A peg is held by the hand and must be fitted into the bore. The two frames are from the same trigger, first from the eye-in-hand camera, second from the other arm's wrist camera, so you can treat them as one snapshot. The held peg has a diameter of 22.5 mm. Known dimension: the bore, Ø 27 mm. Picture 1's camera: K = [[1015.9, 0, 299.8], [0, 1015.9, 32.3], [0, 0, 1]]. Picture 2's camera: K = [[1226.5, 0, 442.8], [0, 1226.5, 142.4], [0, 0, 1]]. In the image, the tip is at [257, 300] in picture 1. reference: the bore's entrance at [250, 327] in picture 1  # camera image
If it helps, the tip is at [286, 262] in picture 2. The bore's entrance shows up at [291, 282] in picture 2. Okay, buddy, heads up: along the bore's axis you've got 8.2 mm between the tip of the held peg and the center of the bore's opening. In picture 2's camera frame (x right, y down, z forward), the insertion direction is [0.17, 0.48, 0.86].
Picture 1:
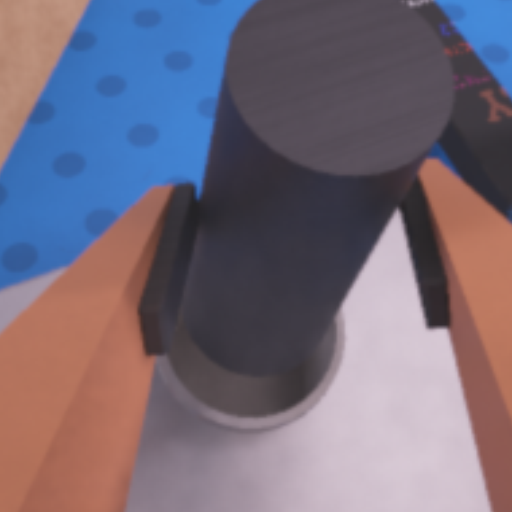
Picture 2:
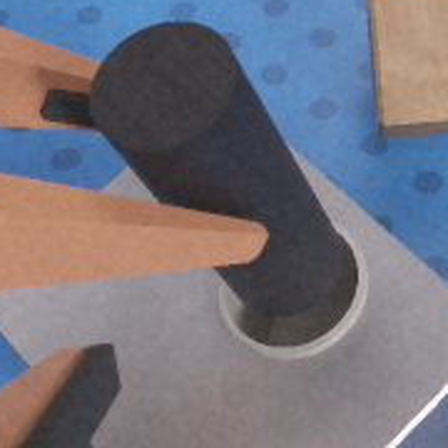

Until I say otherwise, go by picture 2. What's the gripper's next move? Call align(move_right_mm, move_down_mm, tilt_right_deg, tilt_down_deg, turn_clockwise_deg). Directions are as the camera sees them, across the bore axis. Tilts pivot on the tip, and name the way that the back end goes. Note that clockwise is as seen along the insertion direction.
align(-1.3, 0.6, 0, 0, 0)
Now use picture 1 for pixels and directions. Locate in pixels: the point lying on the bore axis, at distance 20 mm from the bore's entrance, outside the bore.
[268, 280]
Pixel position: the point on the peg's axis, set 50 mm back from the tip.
[315, 141]
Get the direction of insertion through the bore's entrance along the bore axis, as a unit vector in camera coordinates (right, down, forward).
[-0.16, 0.56, 0.81]
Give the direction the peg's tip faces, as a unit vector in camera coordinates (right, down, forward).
[-0.16, 0.56, 0.81]
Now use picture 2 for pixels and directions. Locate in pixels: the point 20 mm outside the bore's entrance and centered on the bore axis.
[261, 239]
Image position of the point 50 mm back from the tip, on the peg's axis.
[197, 133]
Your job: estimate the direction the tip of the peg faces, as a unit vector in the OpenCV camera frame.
[0.17, 0.48, 0.86]
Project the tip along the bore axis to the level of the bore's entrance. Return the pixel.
[297, 278]
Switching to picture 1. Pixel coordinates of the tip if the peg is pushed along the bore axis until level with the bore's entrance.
[250, 318]
